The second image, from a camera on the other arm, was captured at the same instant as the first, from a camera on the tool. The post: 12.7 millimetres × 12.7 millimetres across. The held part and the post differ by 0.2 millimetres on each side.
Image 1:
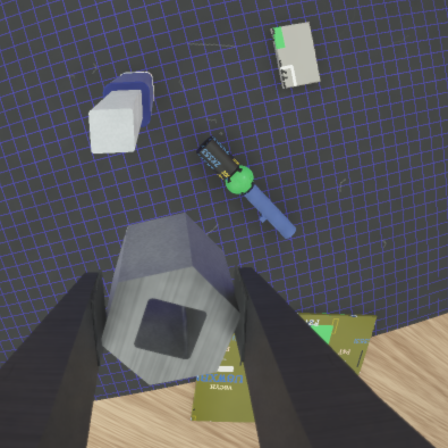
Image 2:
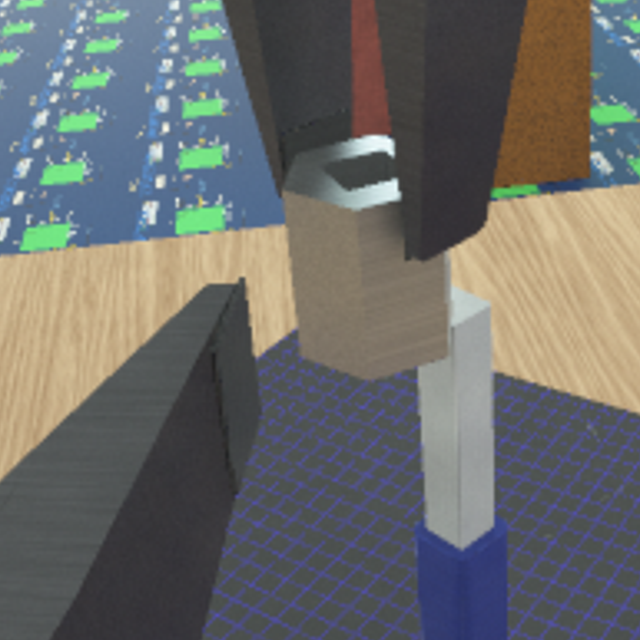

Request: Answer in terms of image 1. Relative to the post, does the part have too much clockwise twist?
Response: Yes.
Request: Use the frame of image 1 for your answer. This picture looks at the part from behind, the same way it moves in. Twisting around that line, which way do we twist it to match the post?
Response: Counterclockwise.
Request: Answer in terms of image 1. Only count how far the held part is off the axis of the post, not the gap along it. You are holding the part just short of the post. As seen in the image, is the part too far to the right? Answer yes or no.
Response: Yes
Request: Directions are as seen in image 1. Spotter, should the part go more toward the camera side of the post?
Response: Yes
